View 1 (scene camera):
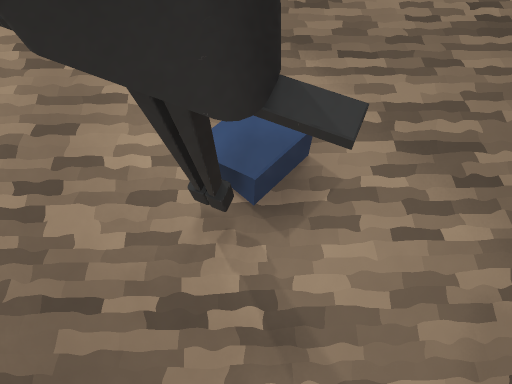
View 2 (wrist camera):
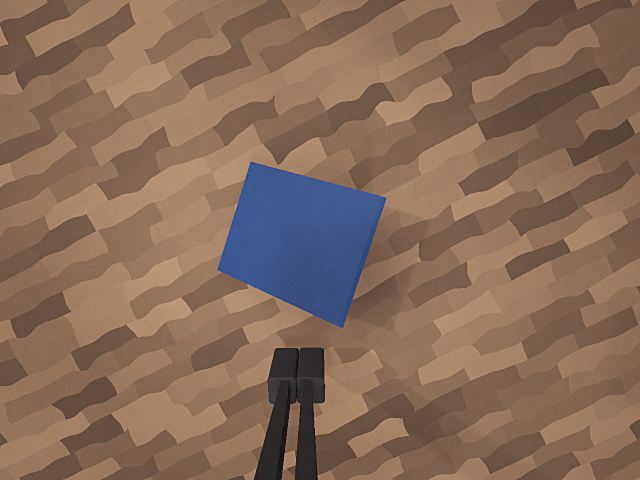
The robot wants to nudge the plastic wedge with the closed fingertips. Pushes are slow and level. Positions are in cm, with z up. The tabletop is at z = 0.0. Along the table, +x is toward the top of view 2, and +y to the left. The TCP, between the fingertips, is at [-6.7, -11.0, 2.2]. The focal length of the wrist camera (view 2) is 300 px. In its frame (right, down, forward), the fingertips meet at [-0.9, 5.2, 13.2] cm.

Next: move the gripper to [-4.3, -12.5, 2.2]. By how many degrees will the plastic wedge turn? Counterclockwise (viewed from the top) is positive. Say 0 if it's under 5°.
14

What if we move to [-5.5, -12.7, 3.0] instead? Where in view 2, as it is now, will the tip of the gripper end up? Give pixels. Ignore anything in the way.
[338, 338]
